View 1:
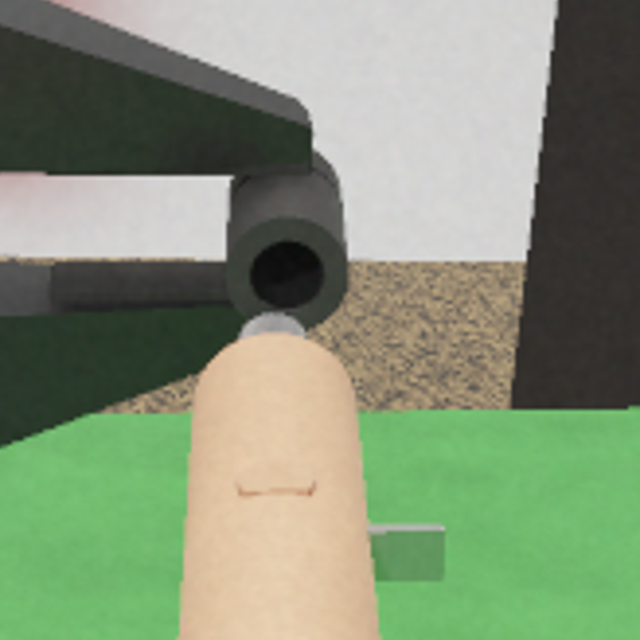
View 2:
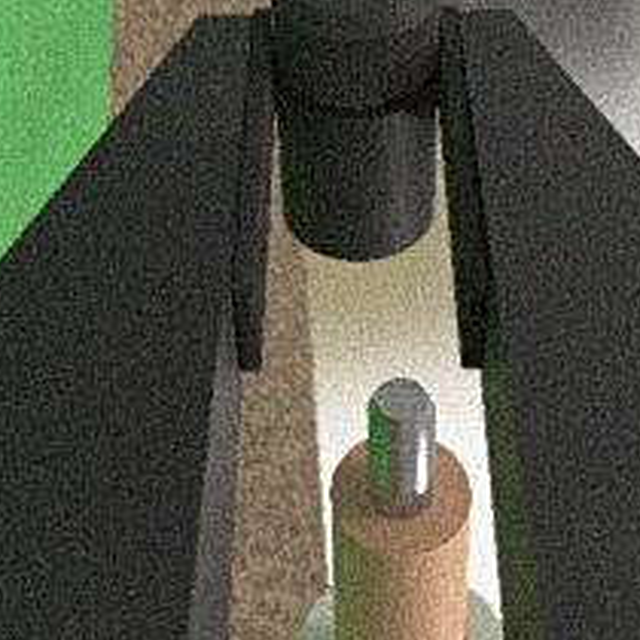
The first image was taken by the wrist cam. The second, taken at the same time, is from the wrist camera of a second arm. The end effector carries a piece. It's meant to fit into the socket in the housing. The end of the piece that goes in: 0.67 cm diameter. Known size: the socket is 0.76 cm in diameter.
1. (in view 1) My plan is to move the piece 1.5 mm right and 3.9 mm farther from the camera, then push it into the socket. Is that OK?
Yes. It's already straight, so go ahead.

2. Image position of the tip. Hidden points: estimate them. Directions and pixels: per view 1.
(273,338)

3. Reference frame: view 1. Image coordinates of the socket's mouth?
(287,276)

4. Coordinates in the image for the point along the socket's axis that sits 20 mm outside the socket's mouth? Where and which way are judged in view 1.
(289,361)

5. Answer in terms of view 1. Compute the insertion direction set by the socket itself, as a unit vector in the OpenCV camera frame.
[0.00, -0.60, 0.80]

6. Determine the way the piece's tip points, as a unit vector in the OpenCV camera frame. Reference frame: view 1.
[0.00, -0.60, 0.80]

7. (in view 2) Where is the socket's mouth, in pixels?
(358,206)

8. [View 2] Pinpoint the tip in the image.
(401,398)

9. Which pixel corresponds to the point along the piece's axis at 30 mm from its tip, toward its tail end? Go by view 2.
(399,583)

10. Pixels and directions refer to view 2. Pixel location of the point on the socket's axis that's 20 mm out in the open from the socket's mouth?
(360,362)

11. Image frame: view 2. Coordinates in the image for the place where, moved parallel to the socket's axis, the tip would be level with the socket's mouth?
(403,219)

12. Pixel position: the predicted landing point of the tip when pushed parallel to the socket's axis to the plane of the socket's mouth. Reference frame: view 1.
(271,242)

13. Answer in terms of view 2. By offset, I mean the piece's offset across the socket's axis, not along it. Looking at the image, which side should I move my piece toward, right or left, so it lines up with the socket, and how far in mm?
Left, 3.8 mm

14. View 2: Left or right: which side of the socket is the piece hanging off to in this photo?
right
